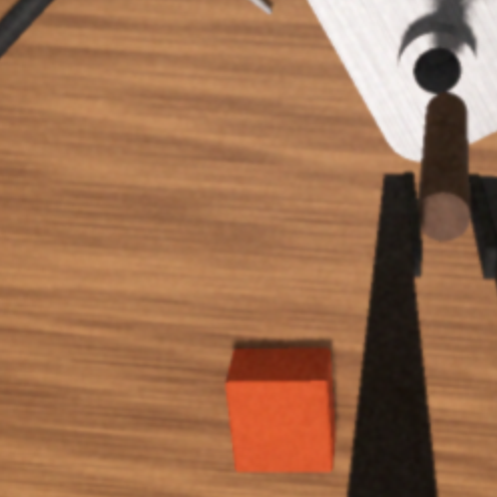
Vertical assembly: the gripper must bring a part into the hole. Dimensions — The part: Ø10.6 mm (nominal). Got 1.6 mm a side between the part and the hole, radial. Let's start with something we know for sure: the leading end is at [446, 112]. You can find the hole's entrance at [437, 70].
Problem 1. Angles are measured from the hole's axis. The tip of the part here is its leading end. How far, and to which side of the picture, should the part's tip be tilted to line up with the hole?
4° to the left
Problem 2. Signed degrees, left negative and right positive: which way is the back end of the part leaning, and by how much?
-4°
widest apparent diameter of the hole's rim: 49 px
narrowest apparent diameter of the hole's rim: 46 px
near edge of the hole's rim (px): [433, 47]
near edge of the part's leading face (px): [443, 92]
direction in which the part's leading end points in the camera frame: [0.12, -0.41, 0.90]
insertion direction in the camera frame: [0.06, -0.41, 0.91]
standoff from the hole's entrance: 34.7 mm
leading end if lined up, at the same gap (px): [443, 111]
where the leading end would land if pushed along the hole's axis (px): [440, 71]
